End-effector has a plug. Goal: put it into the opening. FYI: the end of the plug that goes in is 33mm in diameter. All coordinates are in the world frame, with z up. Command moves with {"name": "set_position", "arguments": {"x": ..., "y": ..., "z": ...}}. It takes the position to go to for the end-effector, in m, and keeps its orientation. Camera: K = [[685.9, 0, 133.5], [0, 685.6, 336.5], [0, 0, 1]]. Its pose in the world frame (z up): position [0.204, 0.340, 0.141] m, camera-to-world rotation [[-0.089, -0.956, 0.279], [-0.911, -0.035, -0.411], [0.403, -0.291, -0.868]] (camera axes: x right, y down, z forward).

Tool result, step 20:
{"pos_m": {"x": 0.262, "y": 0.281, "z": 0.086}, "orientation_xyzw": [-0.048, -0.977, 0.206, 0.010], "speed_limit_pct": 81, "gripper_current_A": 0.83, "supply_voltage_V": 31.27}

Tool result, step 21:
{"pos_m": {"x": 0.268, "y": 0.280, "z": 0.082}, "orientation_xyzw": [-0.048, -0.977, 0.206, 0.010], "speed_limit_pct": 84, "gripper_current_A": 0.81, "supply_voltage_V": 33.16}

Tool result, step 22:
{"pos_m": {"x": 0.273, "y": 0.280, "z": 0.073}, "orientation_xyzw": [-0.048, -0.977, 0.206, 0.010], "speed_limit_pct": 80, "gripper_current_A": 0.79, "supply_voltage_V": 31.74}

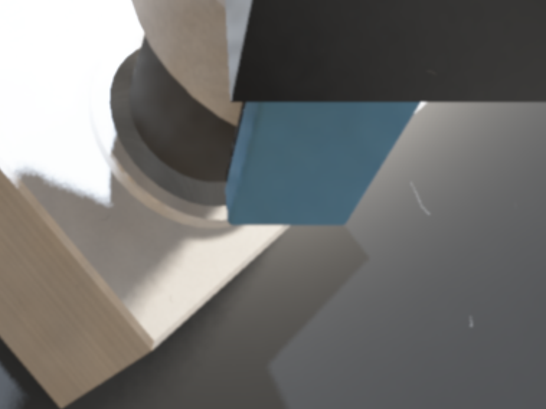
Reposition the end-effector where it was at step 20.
{"name": "set_position", "arguments": {"x": 0.262, "y": 0.281, "z": 0.086}}
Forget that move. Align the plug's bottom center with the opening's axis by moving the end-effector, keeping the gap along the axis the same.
{"name": "set_position", "arguments": {"x": 0.272, "y": 0.281, "z": 0.073}}
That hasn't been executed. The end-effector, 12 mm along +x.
{"name": "set_position", "arguments": {"x": 0.285, "y": 0.280, "z": 0.073}}
